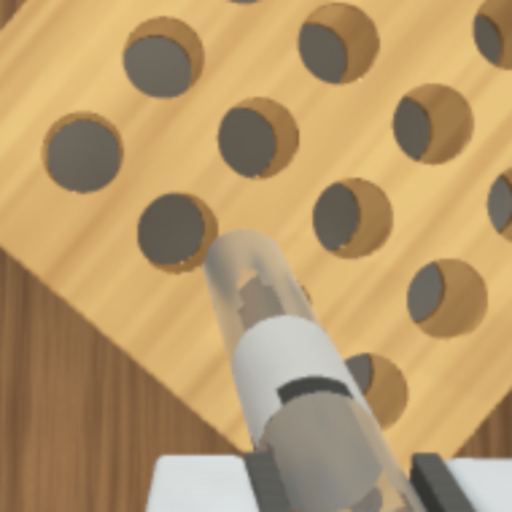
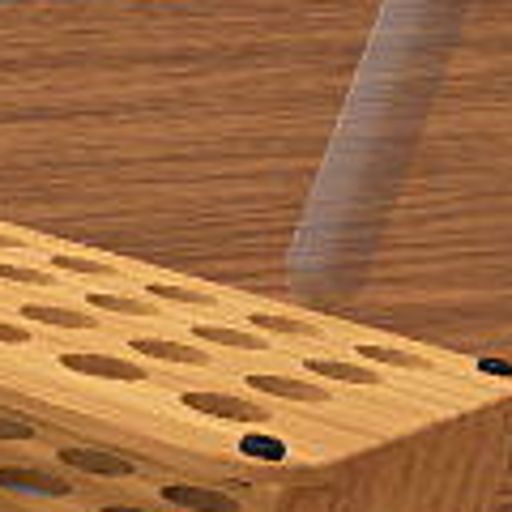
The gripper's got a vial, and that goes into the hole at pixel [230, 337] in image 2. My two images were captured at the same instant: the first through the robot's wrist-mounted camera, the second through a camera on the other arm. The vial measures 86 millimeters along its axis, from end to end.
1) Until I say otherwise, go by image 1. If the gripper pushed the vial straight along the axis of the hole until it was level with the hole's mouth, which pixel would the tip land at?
(232,256)
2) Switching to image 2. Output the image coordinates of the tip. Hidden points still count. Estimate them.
(311,305)
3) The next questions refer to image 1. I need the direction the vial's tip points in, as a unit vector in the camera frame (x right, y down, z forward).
[0.00, -0.18, 0.98]
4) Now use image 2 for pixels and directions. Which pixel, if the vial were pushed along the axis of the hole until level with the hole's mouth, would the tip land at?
(298,375)
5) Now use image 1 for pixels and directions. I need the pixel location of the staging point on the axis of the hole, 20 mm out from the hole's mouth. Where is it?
(386,222)
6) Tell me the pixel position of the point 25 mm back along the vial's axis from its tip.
(263,314)
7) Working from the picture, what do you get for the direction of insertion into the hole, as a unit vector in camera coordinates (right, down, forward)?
[-0.01, 0.00, 1.00]
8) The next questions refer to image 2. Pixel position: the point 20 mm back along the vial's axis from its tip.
(372,147)
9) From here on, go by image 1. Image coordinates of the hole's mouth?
(353,218)
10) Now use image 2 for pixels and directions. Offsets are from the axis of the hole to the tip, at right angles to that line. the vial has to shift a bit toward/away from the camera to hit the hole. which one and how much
away, 13 mm
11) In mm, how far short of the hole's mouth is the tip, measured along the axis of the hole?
9 mm
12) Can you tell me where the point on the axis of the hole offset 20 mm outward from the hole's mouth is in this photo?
(259,182)
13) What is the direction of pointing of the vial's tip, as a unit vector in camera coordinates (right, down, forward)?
[-0.34, 0.93, 0.11]
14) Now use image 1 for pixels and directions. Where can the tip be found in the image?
(240,259)
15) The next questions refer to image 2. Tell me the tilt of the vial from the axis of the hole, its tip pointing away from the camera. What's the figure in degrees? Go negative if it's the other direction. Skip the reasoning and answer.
-2
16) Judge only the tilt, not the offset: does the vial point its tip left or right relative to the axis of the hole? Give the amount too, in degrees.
10 degrees left
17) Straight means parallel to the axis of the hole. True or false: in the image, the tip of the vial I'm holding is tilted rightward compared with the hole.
False
